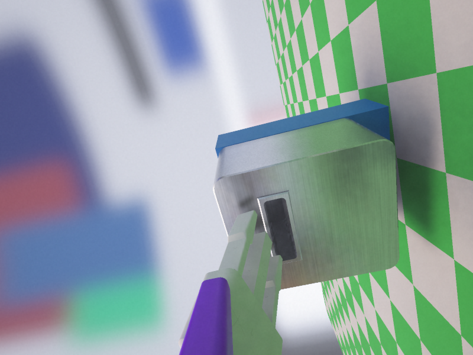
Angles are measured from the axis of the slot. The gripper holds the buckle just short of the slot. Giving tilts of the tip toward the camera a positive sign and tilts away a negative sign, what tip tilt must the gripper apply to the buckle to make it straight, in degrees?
-3°
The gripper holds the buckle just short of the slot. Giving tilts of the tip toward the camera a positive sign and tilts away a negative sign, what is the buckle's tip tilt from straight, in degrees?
+3°
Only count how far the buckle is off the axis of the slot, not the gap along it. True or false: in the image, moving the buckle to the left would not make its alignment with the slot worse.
False
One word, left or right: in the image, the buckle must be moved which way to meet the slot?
right
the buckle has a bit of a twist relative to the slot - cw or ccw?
ccw
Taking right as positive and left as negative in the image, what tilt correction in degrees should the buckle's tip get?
-13°
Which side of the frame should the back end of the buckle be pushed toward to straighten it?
Right
